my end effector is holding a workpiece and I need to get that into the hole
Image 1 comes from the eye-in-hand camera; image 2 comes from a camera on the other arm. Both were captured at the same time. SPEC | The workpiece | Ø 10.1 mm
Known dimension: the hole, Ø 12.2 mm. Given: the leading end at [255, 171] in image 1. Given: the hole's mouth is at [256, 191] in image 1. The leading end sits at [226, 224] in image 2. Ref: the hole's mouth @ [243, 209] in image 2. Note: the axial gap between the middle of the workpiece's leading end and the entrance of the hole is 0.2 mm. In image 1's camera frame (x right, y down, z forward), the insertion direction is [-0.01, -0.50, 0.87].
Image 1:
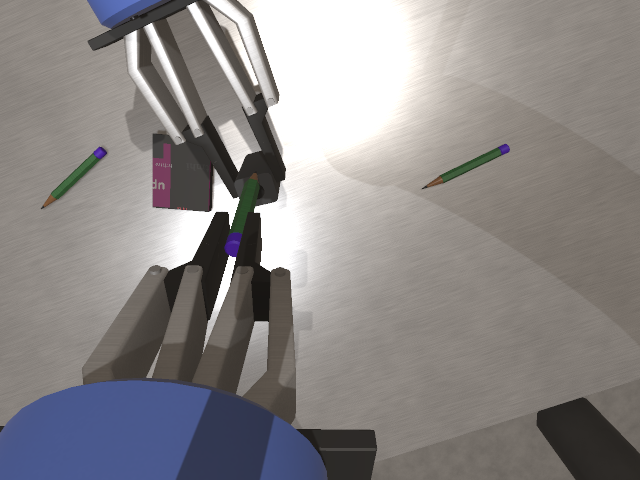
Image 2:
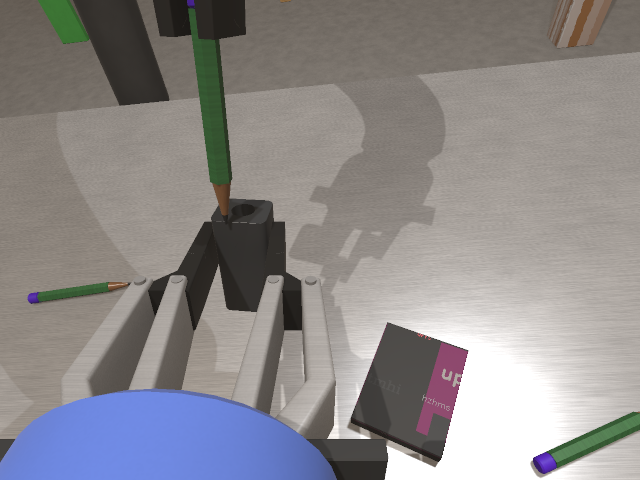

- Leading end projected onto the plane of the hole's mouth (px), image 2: [226, 224]
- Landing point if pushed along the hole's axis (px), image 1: [255, 171]

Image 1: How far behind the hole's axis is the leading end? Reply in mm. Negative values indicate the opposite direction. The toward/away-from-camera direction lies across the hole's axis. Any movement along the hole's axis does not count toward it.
-14.5

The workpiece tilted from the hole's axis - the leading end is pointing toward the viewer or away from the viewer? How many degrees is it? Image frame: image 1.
3° toward

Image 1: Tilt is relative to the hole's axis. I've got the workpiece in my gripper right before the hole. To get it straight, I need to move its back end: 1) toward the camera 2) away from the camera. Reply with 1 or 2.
1
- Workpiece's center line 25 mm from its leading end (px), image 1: [251, 186]

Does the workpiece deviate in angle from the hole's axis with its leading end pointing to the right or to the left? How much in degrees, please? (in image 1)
1° left
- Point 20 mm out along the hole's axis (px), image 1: [252, 203]

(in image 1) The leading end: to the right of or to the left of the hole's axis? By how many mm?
4.1 mm left
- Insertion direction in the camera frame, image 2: [0.01, 0.82, 0.58]
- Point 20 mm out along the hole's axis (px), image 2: [239, 173]
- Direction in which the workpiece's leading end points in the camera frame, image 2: [-0.01, 0.84, 0.54]

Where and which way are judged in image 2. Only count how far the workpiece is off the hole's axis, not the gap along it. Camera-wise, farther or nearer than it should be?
Nearer

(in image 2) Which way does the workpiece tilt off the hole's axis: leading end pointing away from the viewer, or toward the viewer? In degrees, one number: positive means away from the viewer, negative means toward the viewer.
-2

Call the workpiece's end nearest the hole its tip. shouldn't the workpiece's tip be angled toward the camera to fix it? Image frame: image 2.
no
